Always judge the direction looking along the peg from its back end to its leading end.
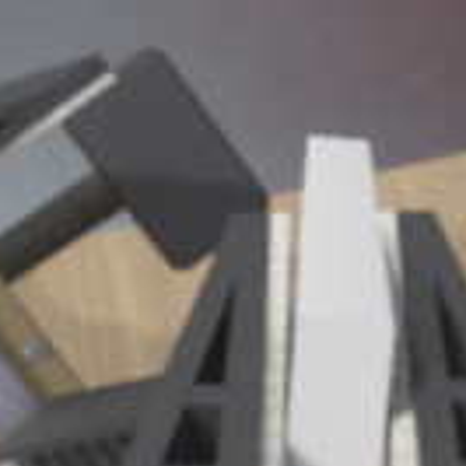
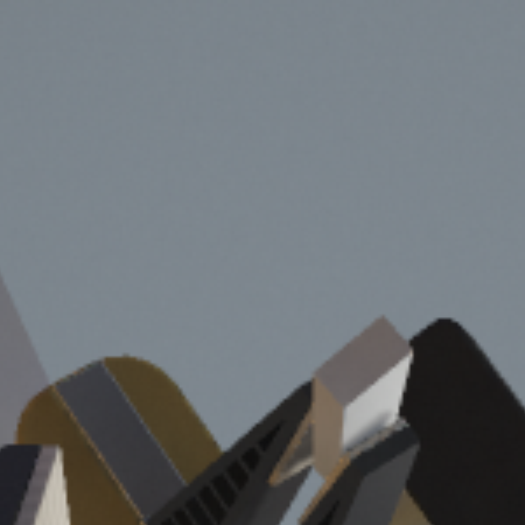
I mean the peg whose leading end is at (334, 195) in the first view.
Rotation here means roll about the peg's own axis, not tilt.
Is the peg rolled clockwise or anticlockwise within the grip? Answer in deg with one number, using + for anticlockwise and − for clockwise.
-6
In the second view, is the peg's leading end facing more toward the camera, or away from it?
toward
